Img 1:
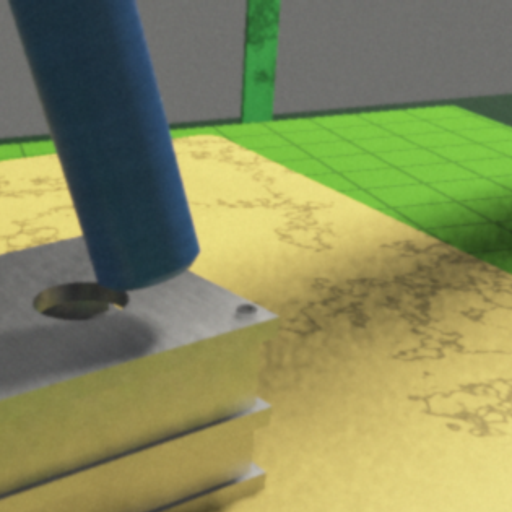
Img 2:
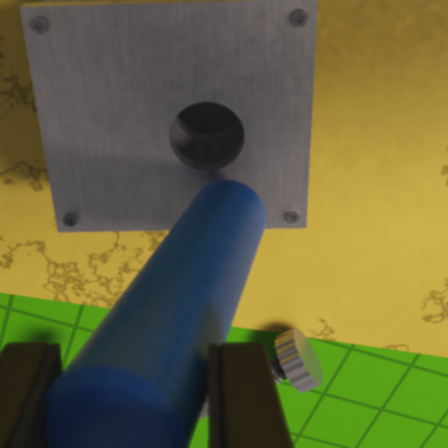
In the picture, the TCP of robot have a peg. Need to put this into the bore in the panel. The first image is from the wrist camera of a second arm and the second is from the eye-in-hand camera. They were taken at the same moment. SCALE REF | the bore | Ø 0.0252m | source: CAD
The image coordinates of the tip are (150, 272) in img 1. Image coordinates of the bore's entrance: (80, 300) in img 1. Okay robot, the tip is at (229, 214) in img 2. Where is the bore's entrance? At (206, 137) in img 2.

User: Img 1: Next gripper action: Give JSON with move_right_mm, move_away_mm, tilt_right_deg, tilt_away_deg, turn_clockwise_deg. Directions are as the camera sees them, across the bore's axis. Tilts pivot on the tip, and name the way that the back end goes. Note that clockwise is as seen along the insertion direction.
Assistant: {"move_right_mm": -17.3, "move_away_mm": 15.7, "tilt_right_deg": 15, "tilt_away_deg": -5, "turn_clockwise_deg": 0}
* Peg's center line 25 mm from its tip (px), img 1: (120, 167)
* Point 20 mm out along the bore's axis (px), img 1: (77, 224)
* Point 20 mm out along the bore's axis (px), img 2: (205, 164)
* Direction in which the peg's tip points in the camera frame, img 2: [0.21, -0.25, 0.95]
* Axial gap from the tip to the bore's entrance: 12.9 mm
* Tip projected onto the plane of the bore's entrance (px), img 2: (229, 195)
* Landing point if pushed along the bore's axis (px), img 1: (150, 323)
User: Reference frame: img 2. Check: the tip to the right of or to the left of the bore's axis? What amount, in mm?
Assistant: Right, 7.7 mm
